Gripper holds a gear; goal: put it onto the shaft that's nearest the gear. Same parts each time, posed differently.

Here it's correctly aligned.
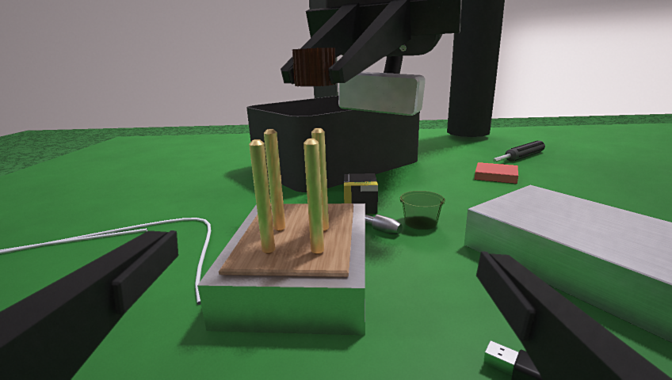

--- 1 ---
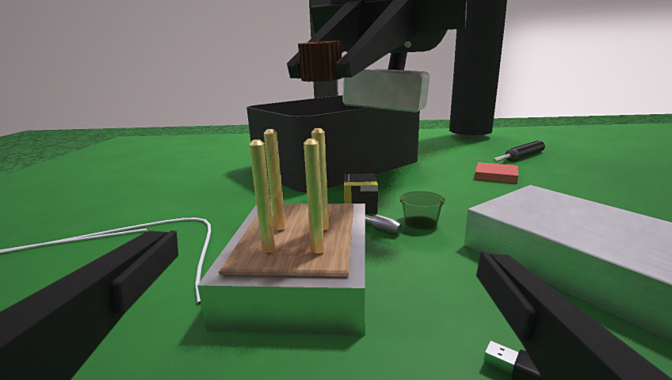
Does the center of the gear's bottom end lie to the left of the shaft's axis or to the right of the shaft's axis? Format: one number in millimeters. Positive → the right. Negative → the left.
4
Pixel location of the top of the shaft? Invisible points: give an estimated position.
(317, 128)
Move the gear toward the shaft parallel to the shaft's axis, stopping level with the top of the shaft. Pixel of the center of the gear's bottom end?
(324, 128)

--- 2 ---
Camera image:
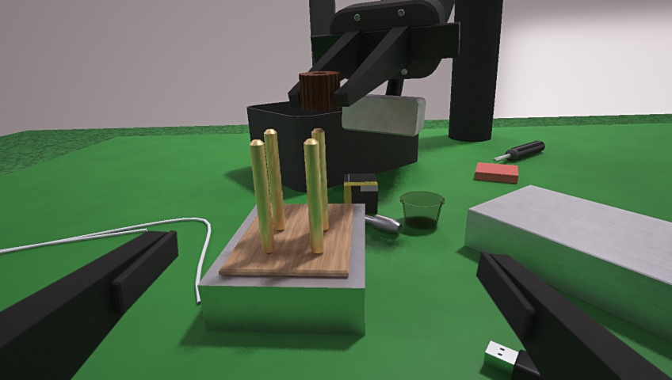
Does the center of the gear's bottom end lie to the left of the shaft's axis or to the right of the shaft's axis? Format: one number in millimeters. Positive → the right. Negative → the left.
2
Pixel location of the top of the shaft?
(317, 128)
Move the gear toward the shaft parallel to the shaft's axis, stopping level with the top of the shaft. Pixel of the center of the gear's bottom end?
(321, 127)

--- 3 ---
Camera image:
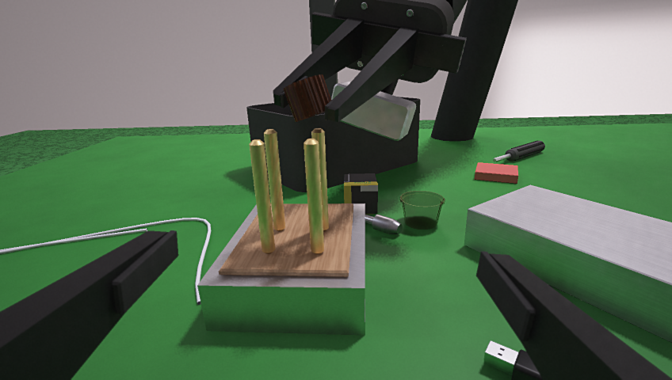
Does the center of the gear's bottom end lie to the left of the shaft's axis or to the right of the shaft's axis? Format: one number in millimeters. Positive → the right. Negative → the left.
-1
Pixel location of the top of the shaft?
(317, 128)
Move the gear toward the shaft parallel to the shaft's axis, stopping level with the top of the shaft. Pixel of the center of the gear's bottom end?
(315, 130)

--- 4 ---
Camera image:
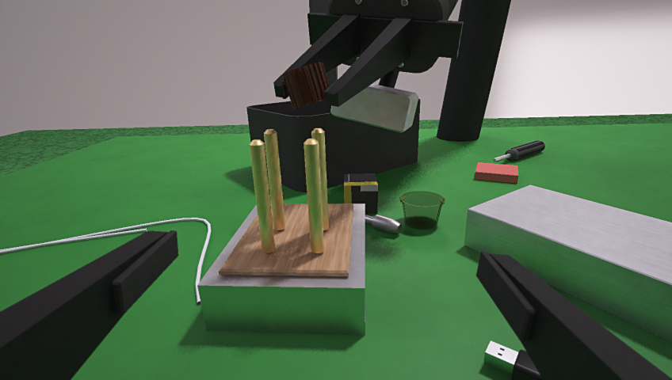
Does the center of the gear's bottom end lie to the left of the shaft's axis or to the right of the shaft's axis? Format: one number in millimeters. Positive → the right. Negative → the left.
-2
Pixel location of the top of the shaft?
(317, 128)
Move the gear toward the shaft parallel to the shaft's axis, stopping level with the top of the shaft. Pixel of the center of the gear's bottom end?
(314, 130)

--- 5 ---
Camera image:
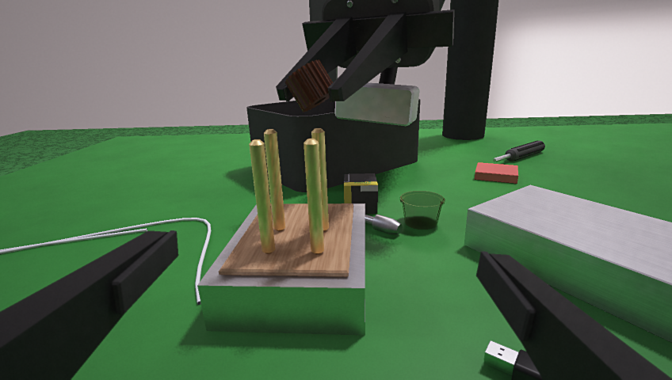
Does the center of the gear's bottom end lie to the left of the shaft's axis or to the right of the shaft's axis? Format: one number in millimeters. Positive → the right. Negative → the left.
2
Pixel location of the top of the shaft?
(317, 128)
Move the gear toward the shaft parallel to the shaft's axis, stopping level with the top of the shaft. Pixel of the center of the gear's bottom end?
(321, 128)

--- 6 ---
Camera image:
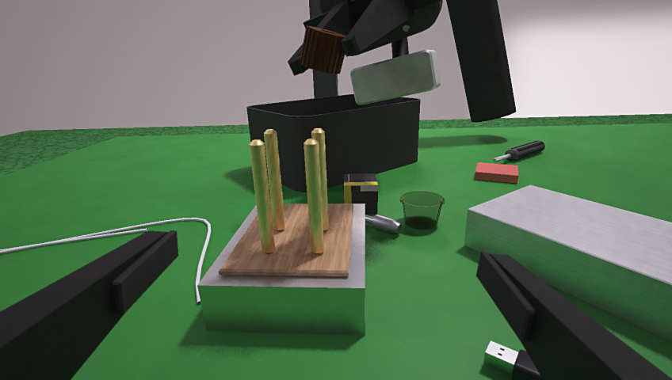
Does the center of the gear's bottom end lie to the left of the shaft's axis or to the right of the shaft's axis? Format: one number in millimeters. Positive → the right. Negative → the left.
3
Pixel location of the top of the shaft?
(317, 128)
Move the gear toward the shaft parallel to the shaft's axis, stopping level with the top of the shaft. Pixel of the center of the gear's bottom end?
(322, 128)
